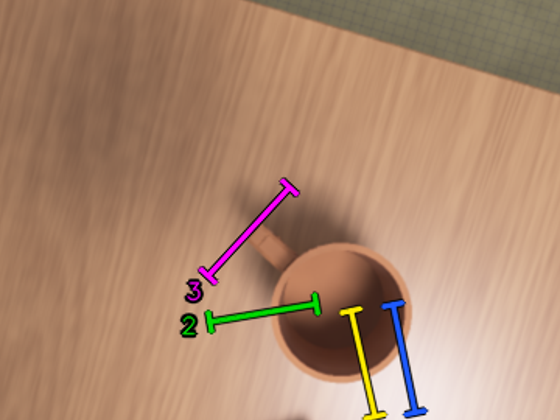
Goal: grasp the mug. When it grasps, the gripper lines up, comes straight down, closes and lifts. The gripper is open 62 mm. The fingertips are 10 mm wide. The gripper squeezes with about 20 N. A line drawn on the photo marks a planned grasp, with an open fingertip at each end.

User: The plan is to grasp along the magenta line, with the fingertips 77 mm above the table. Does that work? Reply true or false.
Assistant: false
